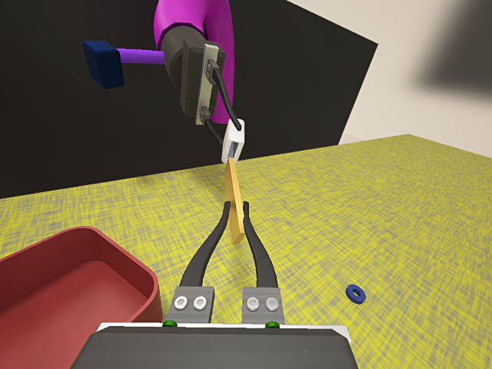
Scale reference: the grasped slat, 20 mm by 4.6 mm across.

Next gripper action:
Swing the grasped slat's rear end 9° to the left, pivoting on its tip. Move the grasped slat 3 mm to the right and 9 mm nearer to the camera. Then guide it straight in.

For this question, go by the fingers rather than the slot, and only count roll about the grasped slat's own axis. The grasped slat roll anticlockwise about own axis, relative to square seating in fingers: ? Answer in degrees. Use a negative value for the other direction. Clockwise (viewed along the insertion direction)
-18
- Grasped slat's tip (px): (228, 165)
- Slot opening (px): (232, 151)
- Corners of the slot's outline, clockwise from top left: (231, 141), (238, 143), (232, 160), (226, 159)
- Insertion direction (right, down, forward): [-0.01, -0.77, 0.63]
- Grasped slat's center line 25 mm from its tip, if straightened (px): (226, 187)
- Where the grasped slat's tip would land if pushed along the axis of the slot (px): (228, 159)
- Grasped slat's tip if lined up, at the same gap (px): (232, 157)
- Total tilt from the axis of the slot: 9°
